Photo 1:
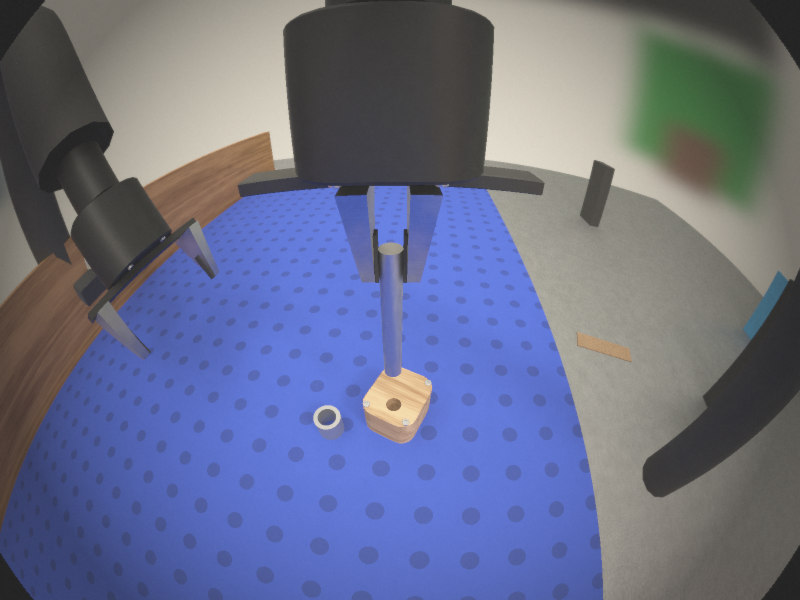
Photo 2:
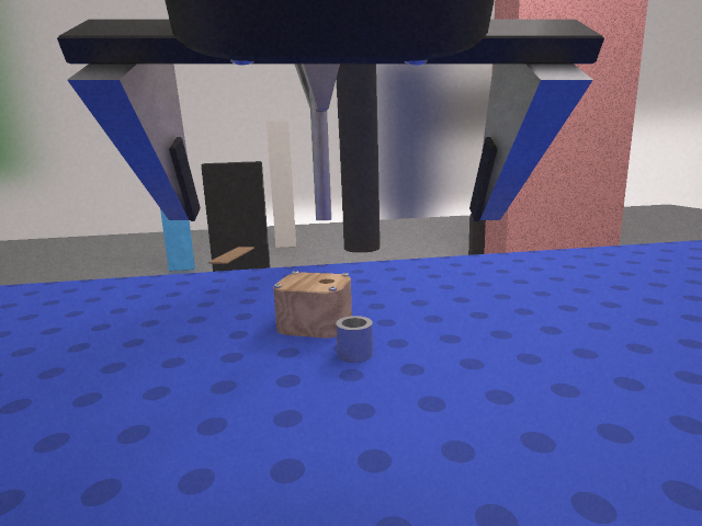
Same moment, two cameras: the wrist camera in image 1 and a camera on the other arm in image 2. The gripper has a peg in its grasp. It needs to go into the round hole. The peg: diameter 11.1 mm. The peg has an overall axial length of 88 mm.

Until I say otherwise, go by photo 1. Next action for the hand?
It's lined up and straight, so push it straight in.
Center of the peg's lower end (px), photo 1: (392, 370)
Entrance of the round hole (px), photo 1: (393, 404)
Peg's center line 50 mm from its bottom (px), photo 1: (391, 312)
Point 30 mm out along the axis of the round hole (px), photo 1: (393, 382)
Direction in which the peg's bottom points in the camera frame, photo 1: [0.00, 0.75, 0.66]
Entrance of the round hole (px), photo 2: (326, 281)
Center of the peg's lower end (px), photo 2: (323, 219)
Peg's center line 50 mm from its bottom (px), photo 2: (320, 145)
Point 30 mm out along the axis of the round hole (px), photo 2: (324, 240)
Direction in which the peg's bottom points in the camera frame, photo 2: [0.04, 0.97, 0.24]
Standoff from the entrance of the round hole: 44.9 mm
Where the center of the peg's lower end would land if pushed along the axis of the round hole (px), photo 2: (326, 281)
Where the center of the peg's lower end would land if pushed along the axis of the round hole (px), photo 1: (393, 404)
